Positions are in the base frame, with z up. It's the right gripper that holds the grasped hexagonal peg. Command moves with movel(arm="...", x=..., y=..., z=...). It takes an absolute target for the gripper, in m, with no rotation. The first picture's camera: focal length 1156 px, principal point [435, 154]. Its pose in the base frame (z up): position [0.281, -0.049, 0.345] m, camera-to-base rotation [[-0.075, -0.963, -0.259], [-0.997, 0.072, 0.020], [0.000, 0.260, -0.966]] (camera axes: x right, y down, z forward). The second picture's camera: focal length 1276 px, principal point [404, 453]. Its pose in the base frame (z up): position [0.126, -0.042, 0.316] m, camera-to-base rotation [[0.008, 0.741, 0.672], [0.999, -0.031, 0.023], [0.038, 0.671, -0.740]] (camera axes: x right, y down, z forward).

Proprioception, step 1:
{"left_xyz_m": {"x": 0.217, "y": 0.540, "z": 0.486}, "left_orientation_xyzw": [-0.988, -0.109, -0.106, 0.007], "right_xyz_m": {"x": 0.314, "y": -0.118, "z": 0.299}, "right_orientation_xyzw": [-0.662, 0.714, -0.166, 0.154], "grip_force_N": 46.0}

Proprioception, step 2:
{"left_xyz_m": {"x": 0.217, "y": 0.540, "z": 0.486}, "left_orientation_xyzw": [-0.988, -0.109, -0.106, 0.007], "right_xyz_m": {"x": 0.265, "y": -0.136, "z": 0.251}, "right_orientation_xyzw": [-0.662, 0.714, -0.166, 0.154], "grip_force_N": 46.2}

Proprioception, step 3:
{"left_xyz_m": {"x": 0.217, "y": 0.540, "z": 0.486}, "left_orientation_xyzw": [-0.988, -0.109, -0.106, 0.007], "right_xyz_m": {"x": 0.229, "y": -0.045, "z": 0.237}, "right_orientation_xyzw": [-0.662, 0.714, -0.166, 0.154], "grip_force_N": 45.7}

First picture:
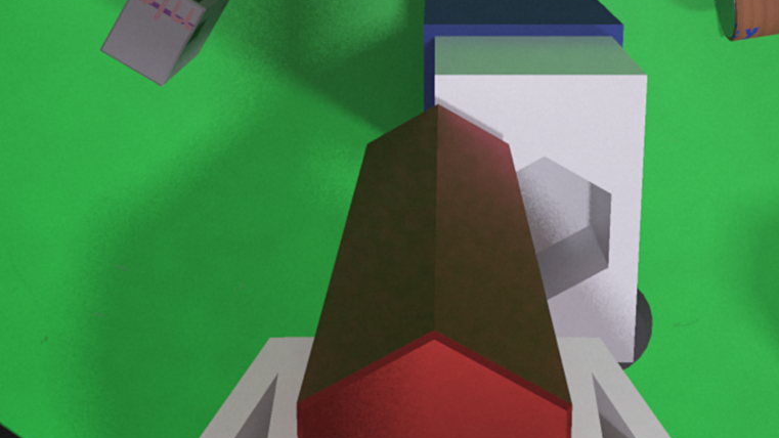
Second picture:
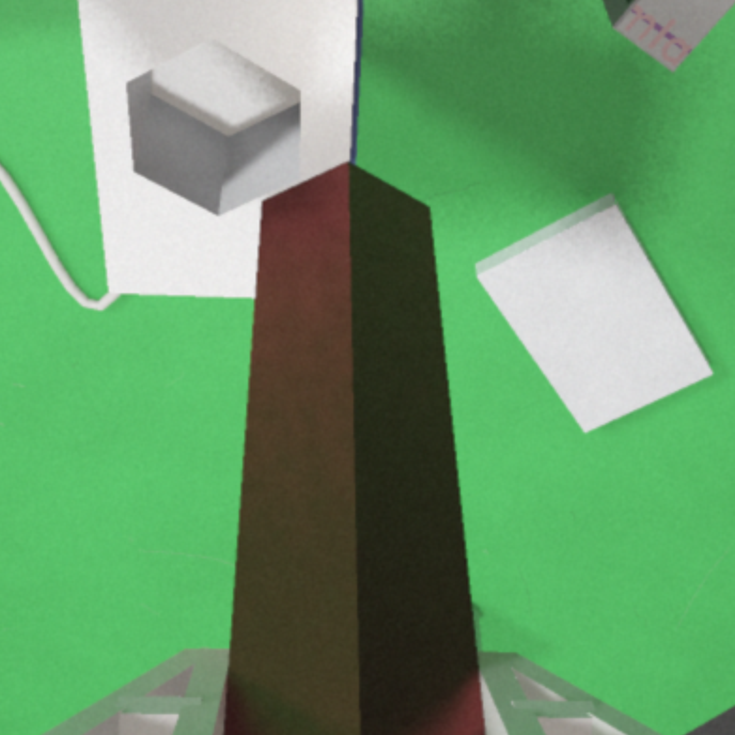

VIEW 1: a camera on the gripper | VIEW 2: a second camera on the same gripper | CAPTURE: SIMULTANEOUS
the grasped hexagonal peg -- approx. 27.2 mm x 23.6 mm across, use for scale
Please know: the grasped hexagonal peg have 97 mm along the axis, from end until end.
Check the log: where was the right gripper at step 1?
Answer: {"x": 0.314, "y": -0.118, "z": 0.299}
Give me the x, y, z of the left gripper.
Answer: {"x": 0.217, "y": 0.540, "z": 0.486}
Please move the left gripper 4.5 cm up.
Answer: movel(arm="left", x=0.217, y=0.540, z=0.531)
